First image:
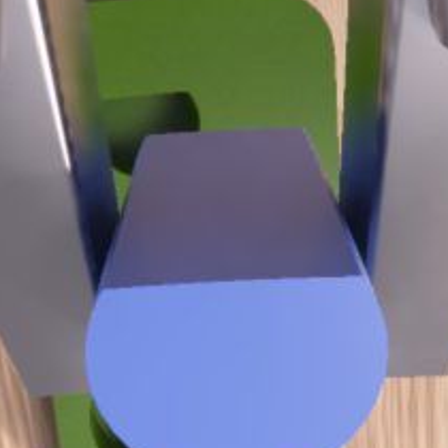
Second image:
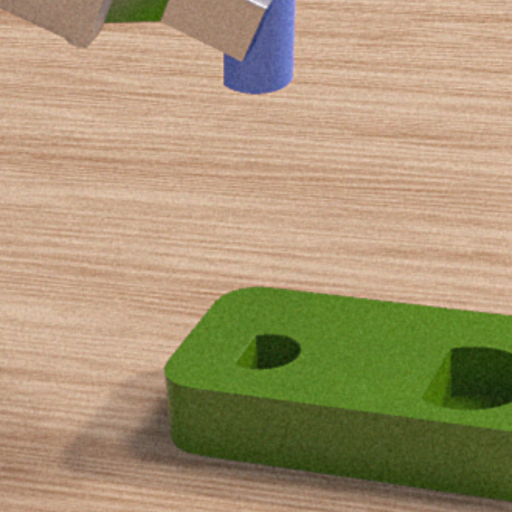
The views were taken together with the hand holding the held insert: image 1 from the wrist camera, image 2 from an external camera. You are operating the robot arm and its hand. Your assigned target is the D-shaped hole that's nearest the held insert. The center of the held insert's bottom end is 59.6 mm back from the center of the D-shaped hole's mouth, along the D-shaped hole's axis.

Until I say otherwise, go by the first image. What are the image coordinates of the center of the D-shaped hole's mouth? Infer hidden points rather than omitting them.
[145, 125]

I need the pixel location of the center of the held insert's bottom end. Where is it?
[227, 180]

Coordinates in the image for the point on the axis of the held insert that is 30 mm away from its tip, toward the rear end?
[235, 333]

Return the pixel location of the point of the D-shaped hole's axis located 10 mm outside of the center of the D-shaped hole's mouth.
[148, 130]

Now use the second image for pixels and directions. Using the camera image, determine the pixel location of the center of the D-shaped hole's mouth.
[264, 351]

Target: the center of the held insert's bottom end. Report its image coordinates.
[255, 74]

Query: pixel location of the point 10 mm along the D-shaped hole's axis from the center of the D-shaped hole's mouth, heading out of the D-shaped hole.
[261, 308]

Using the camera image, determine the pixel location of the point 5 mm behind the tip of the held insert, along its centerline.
[255, 51]

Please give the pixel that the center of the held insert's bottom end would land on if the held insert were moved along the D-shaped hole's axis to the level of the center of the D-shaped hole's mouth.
[273, 343]

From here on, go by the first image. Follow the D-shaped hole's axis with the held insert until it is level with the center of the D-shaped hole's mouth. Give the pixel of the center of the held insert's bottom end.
[172, 127]

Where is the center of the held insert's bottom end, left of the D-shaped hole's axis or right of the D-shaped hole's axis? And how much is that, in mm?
right, 4 mm

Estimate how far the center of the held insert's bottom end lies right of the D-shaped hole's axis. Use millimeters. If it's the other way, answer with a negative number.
+4

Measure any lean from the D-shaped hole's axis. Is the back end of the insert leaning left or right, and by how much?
Left, 6°

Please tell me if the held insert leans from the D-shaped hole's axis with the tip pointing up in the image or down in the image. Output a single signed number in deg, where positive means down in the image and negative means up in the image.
-8
